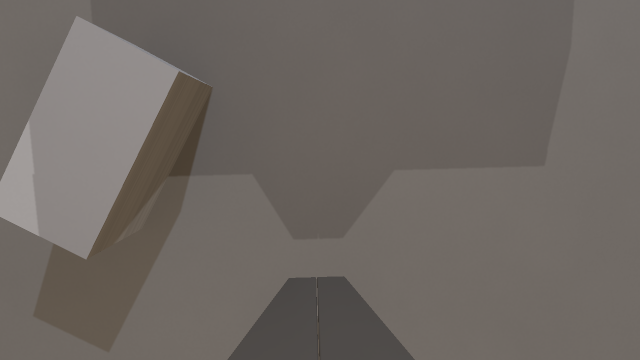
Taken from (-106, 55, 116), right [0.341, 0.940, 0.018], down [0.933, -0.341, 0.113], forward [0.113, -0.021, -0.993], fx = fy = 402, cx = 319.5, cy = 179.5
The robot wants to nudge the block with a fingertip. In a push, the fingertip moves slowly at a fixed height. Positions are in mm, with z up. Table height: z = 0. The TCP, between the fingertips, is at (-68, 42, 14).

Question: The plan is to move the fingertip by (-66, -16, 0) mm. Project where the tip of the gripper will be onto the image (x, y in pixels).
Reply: (164, 64)

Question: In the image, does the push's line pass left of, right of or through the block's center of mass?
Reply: Right of it

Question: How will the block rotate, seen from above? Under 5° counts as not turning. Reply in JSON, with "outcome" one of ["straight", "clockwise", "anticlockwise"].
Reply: {"outcome": "anticlockwise"}
